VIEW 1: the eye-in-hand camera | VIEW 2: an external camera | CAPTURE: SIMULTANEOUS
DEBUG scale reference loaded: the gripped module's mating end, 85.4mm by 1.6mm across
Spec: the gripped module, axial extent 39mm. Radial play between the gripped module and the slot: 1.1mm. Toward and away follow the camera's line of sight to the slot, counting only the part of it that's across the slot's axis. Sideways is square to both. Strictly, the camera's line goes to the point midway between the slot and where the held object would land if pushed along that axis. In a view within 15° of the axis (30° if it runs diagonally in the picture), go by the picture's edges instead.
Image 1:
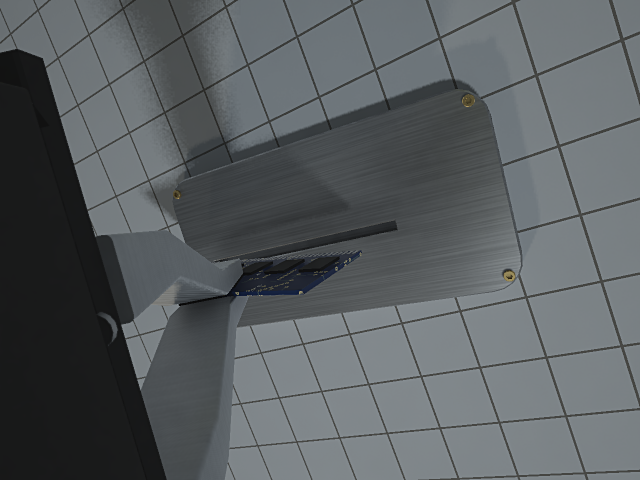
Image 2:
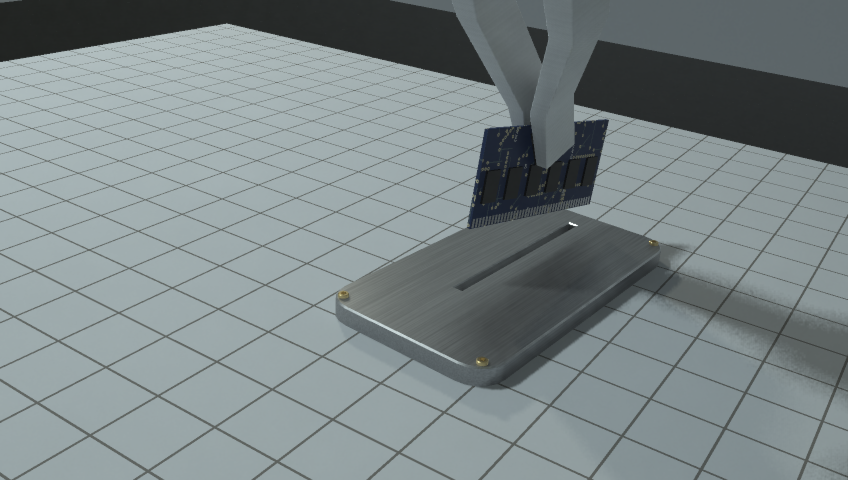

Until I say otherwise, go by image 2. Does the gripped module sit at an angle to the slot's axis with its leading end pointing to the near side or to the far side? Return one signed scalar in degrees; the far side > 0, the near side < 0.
-7
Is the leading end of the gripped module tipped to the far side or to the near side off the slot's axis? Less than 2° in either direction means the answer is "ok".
Near side
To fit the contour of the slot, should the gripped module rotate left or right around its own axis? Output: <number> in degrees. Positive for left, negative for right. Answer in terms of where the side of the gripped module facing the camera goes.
-5
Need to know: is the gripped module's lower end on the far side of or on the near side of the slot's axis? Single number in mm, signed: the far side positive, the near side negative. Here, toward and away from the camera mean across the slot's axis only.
5.4
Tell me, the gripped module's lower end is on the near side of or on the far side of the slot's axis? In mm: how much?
Far side, 5.4 mm
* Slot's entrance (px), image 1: [296, 247]
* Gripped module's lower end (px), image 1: [265, 259]
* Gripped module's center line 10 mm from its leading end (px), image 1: [250, 267]
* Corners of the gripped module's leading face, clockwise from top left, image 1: [194, 263], [356, 250], [357, 254], [195, 266]
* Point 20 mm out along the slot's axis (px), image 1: [274, 260]
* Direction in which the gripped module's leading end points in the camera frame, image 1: [0.50, -0.26, 0.83]
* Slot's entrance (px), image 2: [520, 253]
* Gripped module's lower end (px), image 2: [533, 215]
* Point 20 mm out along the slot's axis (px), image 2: [526, 209]
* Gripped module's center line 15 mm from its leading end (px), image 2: [540, 180]
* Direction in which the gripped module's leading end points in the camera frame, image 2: [-0.15, 0.93, 0.32]
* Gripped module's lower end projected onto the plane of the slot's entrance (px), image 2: [528, 249]
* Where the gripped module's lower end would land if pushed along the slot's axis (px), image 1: [283, 249]
